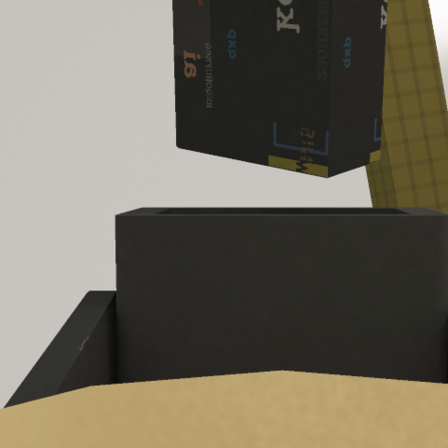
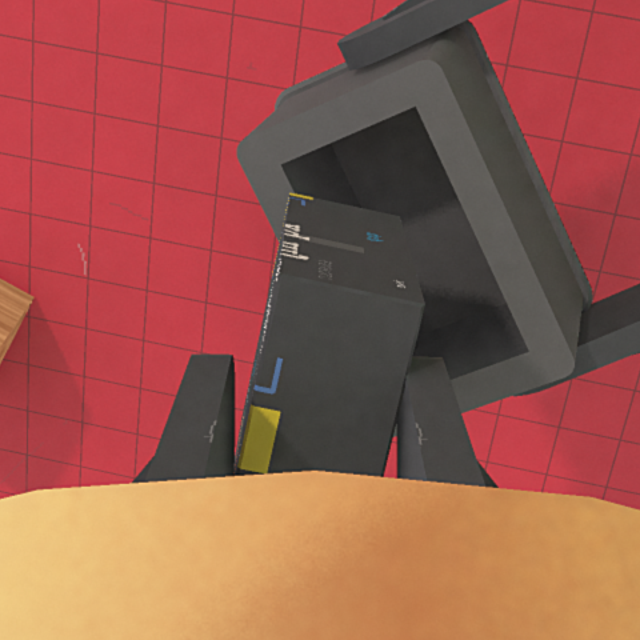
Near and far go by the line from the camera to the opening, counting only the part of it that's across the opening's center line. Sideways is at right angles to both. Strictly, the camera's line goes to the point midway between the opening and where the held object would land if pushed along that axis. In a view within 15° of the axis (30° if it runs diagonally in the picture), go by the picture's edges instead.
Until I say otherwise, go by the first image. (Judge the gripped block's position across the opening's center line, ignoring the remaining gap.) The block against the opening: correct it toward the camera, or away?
toward the camera
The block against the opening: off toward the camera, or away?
away
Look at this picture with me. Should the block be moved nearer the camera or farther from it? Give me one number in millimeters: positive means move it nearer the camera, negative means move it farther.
+13 mm
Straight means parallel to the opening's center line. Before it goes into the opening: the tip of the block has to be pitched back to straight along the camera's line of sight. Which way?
Toward the lens
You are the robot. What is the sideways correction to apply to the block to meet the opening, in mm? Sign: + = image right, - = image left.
+1 mm
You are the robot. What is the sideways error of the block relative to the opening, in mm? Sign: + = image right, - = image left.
-1 mm
